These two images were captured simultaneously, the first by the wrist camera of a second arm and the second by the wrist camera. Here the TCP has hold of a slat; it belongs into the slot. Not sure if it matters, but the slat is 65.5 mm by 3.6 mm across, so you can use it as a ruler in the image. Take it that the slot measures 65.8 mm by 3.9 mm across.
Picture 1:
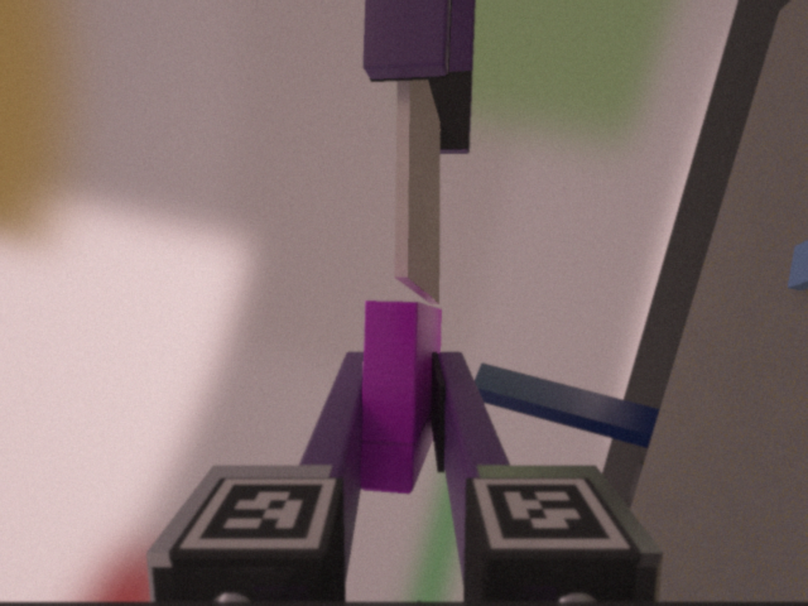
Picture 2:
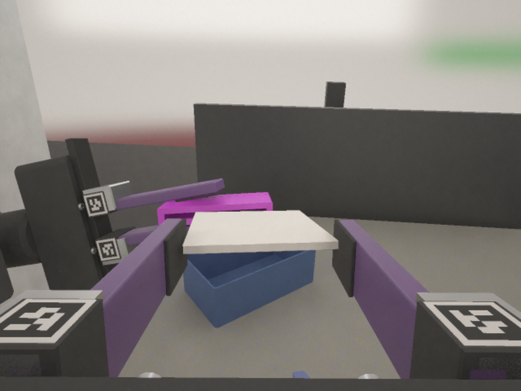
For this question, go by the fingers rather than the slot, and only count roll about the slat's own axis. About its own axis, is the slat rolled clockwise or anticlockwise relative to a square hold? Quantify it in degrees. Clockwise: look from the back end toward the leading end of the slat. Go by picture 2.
0°
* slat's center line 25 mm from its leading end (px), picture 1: (421, 219)
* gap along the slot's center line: 4.7 mm
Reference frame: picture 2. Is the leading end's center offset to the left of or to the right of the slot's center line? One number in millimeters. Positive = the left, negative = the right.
-21.0
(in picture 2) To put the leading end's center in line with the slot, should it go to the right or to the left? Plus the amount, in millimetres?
21.0 mm left
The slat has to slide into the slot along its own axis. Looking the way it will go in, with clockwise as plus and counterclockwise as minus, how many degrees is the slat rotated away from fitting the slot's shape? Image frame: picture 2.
+3°
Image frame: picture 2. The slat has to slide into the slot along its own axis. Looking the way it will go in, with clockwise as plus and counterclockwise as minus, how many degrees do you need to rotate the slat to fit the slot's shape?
-3°
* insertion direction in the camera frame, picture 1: [-0.03, 1.00, -0.03]
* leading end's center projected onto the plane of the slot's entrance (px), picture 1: (420, 307)
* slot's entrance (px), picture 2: (215, 214)
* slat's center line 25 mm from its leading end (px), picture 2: (252, 222)
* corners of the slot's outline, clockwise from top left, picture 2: (163, 214), (266, 208), (266, 214), (164, 220)
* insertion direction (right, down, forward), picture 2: [-0.04, -0.17, 0.99]
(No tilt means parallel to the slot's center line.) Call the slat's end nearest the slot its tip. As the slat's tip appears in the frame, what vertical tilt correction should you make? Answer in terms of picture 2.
Tip tilted up
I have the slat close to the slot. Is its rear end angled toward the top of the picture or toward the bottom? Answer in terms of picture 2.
Top
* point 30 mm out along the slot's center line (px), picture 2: (211, 226)
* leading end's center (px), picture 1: (421, 293)
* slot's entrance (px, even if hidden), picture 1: (412, 305)
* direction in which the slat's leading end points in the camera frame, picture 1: [-0.01, 0.99, -0.11]
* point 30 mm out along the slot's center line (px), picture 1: (415, 202)
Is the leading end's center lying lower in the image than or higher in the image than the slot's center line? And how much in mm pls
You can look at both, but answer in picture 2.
1.0 mm higher
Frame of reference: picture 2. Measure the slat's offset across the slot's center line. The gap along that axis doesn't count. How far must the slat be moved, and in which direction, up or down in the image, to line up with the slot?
1.0 mm down
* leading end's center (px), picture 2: (248, 214)
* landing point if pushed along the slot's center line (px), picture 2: (248, 212)
